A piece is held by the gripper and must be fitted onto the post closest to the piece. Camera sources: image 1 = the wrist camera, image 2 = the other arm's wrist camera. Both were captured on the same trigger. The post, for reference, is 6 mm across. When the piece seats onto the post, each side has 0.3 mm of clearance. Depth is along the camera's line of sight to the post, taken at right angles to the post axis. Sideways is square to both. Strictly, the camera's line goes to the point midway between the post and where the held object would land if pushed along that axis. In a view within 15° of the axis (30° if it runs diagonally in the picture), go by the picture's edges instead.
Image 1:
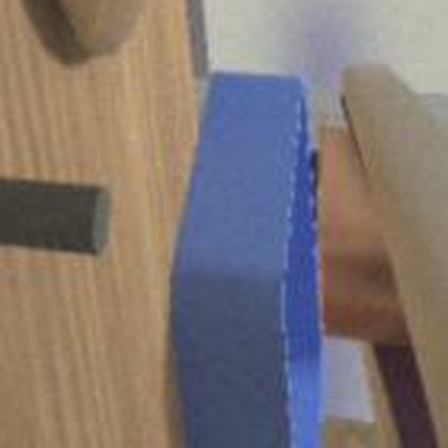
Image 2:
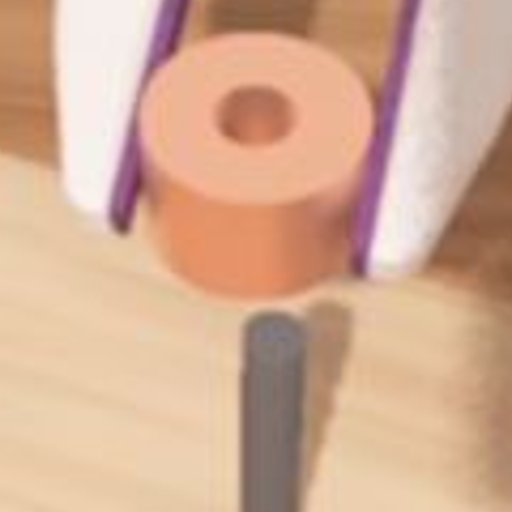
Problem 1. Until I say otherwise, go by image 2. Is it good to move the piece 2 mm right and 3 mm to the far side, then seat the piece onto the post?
Yes. It's already straight, so go ahead.
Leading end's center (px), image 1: (323, 225)
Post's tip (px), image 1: (102, 220)
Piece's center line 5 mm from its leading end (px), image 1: (378, 230)
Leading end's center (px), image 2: (253, 217)
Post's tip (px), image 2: (273, 335)
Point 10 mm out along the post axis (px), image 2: (276, 265)
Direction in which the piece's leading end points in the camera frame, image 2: [0.03, 0.65, 0.76]
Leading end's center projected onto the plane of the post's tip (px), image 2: (250, 364)
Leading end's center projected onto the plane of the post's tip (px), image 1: (112, 204)
